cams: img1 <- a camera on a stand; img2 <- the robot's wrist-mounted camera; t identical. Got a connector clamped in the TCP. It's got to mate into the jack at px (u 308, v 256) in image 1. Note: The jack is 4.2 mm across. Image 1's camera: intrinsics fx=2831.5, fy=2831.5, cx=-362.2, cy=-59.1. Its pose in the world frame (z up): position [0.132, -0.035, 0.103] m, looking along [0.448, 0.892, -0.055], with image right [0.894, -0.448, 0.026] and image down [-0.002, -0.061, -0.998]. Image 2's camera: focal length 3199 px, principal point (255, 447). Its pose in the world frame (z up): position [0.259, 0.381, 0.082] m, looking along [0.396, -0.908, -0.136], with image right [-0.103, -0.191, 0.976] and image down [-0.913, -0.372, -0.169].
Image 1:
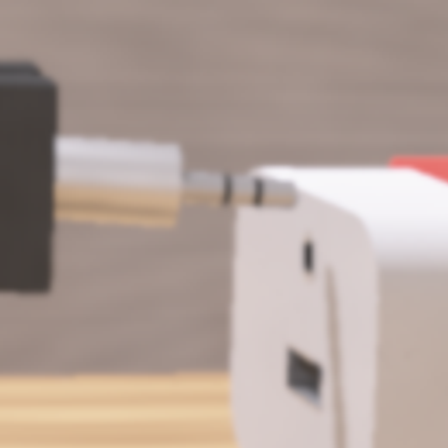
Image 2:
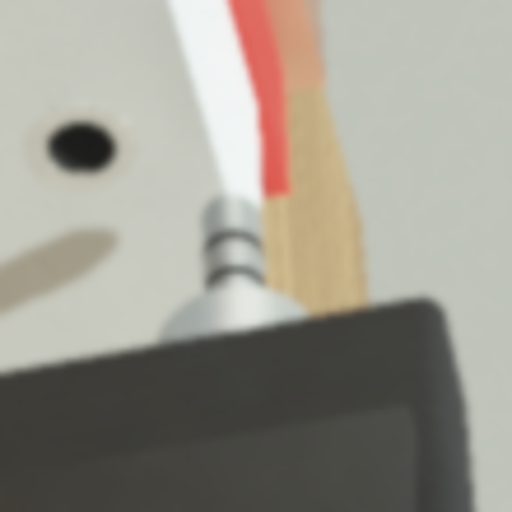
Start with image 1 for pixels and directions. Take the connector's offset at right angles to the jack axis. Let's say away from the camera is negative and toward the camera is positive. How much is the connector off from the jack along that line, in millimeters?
+5.5 mm
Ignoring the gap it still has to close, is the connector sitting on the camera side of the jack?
Yes
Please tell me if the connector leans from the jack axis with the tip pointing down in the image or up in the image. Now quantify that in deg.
down, 4°
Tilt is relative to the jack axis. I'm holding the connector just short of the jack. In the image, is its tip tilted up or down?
Down
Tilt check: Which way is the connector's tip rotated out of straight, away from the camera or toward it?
The tip is rotated 7° toward the camera.
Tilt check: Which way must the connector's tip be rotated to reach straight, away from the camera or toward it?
The tip must be rotated 7° away from the camera.
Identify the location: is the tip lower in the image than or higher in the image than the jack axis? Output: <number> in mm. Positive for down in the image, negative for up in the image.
-7.1
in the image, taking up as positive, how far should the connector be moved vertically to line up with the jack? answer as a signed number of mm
-7.1 mm
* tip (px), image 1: (297, 195)
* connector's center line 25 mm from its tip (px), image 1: (78, 179)
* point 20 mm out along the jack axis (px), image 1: (140, 255)
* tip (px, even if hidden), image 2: (230, 213)
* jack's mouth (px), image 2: (81, 147)
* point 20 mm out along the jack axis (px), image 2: (76, 389)
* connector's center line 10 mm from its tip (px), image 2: (236, 314)
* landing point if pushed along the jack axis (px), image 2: (229, 178)
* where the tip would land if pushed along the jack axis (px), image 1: (323, 195)
